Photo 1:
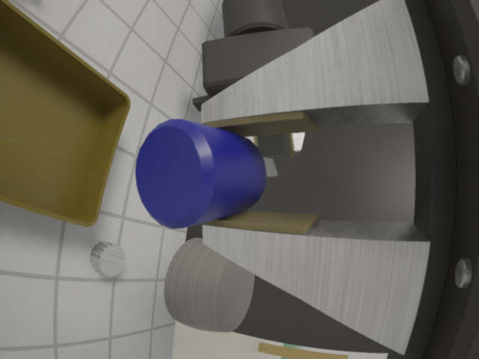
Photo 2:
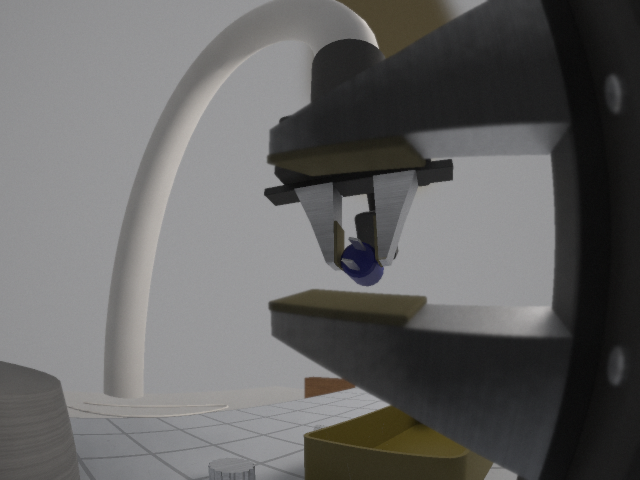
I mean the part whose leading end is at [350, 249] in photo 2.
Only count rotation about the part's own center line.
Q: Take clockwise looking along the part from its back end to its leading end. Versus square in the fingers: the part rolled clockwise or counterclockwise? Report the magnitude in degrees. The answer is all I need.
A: Counterclockwise, 18 deg
